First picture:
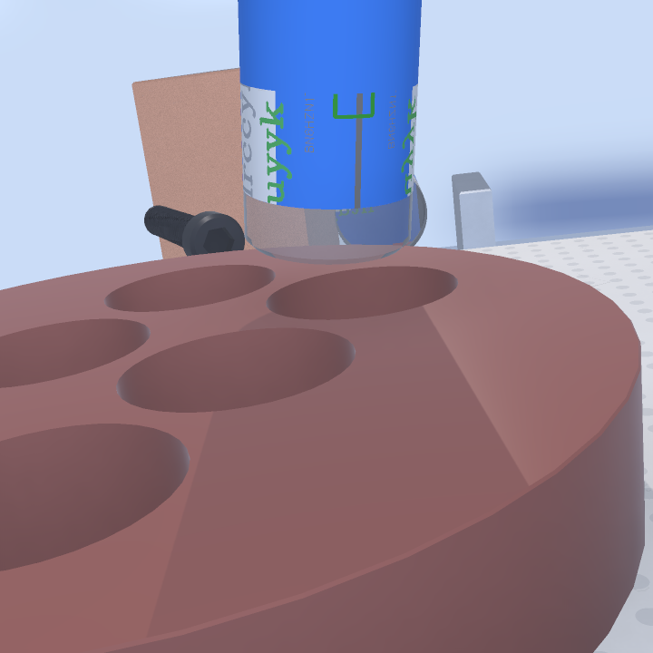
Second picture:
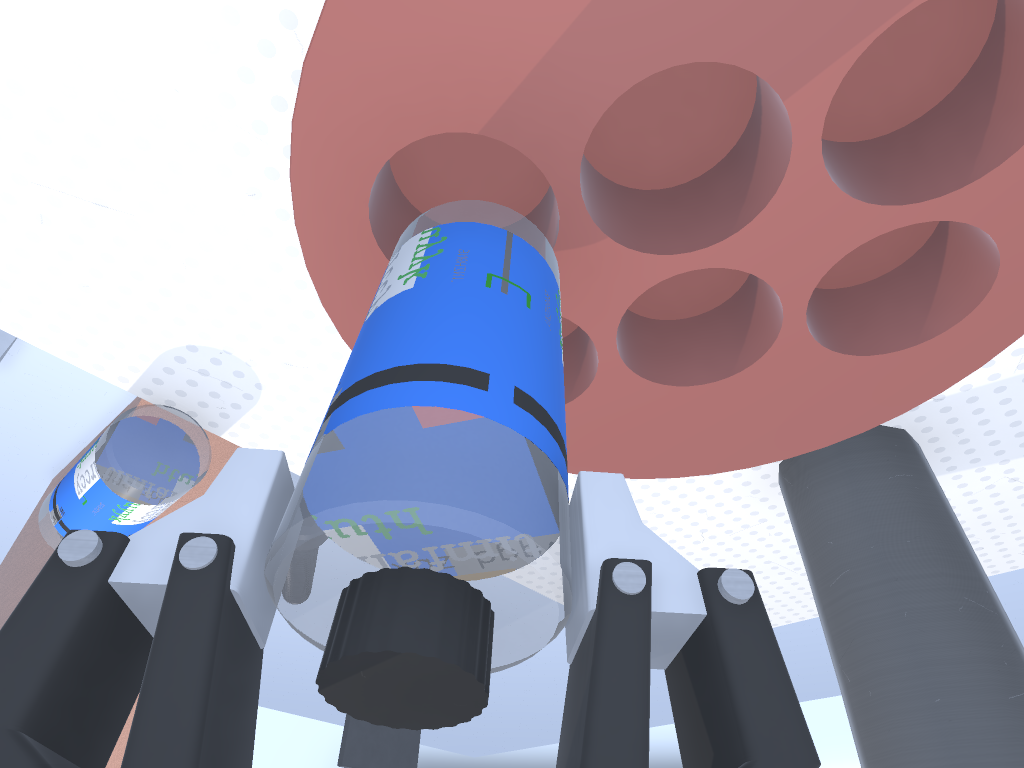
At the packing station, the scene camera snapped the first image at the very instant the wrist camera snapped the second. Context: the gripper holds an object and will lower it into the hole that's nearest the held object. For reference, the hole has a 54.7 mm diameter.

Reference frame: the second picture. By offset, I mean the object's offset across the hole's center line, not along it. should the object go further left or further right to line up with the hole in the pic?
further left
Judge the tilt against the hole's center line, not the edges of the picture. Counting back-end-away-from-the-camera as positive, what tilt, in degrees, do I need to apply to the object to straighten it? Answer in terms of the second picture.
9.1 degrees
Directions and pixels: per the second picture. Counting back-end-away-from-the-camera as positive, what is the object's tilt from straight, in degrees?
-9.1 degrees
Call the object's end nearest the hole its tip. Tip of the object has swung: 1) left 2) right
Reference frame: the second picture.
2
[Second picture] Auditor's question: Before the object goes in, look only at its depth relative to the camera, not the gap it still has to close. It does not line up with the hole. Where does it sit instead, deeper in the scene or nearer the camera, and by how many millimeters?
Deeper in the scene, 6.6 mm
